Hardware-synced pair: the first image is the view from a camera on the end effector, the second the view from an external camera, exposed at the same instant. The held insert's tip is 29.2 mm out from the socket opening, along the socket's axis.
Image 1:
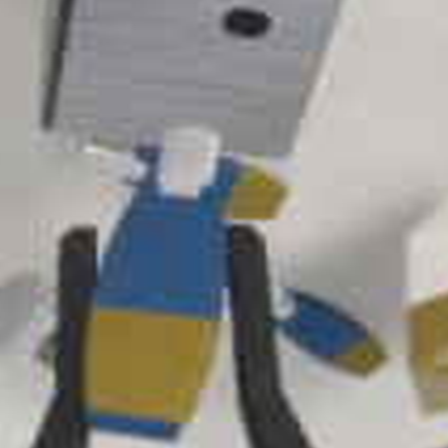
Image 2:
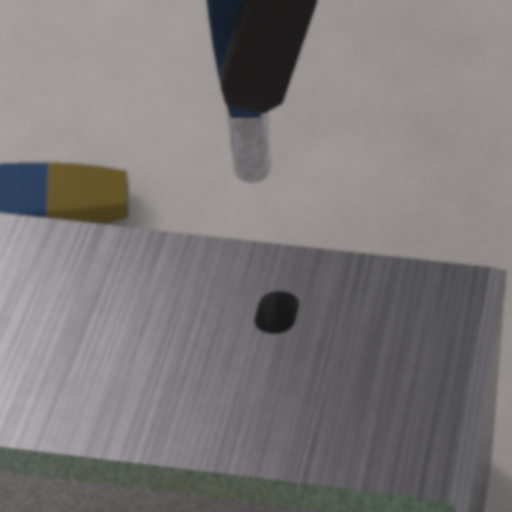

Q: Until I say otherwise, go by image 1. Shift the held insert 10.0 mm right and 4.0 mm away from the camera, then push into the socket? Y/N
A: No. Tilt the held insert's rear end 12.0° right and 4.2° away from the camera, pivoting on its tip. Turn it 11.3° clockwise, as seen from its rear end. Then make that move, and guide it straight in.

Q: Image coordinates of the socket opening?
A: x=246, y=23

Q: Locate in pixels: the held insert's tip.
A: x=192, y=138

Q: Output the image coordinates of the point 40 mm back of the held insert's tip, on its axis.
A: x=137, y=404

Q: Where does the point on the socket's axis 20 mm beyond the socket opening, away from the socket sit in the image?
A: x=269, y=102

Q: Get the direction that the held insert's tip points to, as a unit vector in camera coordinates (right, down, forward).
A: [0.19, -0.55, 0.81]

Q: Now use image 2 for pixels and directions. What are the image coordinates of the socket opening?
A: x=276, y=312

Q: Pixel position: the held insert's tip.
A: x=252, y=158

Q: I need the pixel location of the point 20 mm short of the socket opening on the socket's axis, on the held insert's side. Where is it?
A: x=271, y=166

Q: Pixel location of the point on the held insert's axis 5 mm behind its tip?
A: x=248, y=123

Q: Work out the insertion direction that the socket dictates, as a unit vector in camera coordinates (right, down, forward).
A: [-0.02, 0.69, 0.72]

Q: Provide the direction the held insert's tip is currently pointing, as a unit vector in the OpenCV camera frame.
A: [-0.01, 0.51, 0.86]

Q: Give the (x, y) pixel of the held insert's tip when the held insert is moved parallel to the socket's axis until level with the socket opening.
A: x=262, y=380

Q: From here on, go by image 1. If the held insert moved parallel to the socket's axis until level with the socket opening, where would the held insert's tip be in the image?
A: x=171, y=16

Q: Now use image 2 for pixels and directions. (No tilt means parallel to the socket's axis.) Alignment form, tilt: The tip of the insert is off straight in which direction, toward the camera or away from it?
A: The tip is off straight by 12.6° away from the camera.

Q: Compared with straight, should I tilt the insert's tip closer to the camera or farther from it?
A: Closer to the camera.

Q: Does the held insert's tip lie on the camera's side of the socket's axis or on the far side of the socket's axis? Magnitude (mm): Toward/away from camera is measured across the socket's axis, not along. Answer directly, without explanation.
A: camera's side, 10.6 mm
